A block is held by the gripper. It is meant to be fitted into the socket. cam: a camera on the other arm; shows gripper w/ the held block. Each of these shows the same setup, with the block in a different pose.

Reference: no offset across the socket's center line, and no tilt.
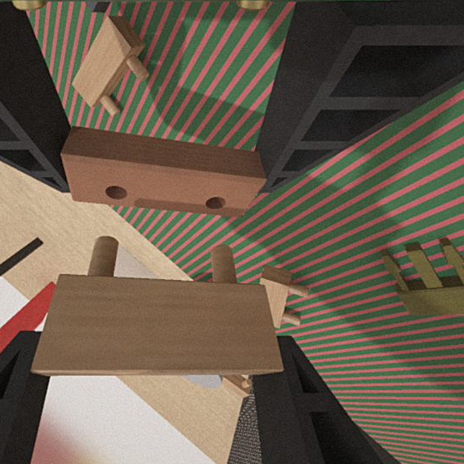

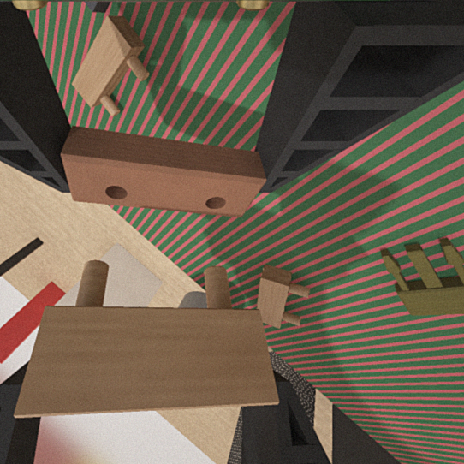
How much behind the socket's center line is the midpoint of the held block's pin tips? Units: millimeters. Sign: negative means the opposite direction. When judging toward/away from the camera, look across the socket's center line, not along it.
2
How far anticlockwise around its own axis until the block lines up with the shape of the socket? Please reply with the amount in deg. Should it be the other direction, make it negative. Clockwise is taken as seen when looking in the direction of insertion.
0
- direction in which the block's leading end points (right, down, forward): [-0.03, -0.79, 0.61]

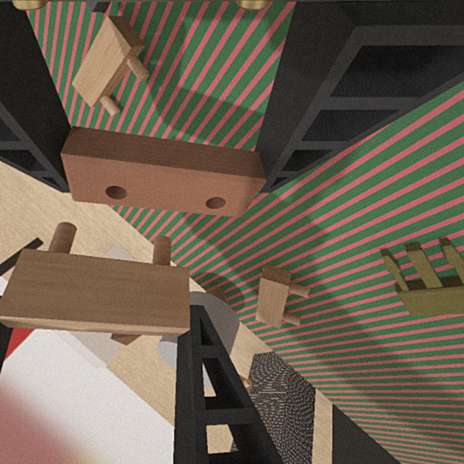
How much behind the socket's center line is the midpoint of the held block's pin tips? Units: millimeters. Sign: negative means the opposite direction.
18
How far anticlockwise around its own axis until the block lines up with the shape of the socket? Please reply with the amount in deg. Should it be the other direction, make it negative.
5
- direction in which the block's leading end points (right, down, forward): [0.01, -0.79, 0.61]

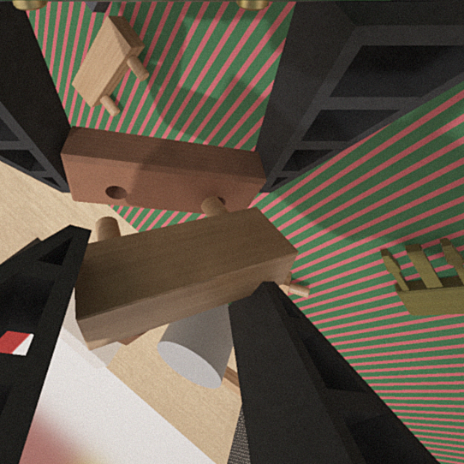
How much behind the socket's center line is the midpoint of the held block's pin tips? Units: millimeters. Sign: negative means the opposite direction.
-1
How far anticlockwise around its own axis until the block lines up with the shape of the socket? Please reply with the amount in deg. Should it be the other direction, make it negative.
-5
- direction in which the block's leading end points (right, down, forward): [-0.35, -0.58, 0.74]

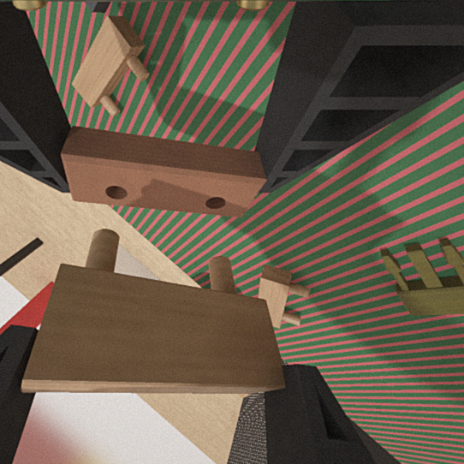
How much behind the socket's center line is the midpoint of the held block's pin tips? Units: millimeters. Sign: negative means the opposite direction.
-4
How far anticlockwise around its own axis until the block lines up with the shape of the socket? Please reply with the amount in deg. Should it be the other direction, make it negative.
16
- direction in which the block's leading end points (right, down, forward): [-0.03, -0.74, 0.67]

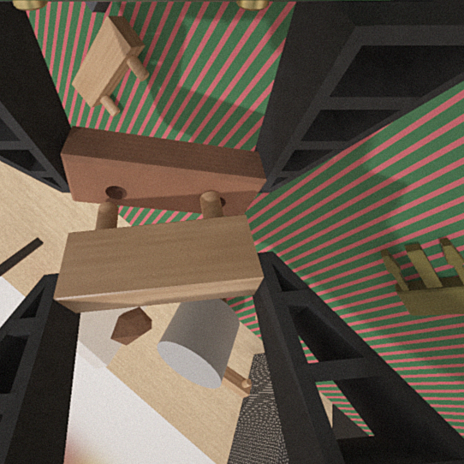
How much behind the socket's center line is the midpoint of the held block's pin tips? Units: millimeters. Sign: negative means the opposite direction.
0
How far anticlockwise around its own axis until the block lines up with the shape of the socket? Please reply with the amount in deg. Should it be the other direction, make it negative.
-14
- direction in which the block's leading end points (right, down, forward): [-0.08, -0.79, 0.61]

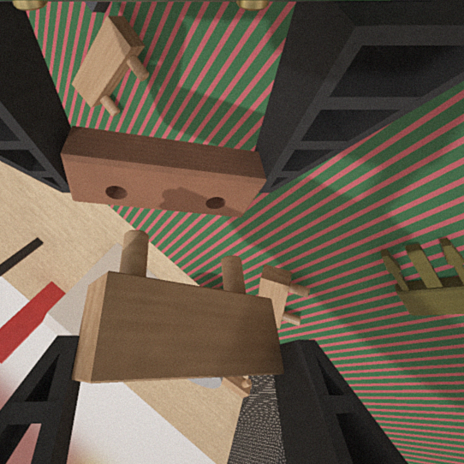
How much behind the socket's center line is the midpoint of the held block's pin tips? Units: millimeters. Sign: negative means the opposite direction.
1
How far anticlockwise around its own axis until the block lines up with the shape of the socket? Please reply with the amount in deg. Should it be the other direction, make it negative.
23
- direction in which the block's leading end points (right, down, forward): [0.00, -0.84, 0.54]

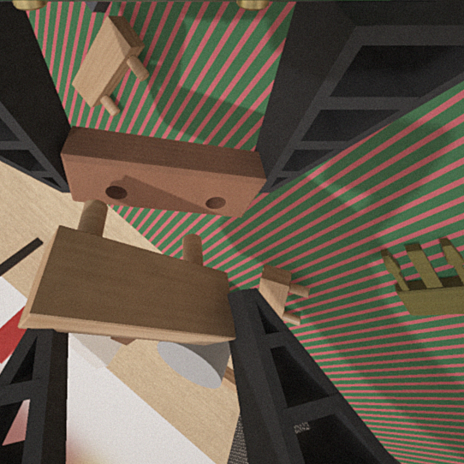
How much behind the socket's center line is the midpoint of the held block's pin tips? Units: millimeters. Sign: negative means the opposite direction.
1
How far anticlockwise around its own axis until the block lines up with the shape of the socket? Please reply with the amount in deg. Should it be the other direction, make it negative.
25
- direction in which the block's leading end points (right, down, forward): [-0.01, -0.79, 0.61]
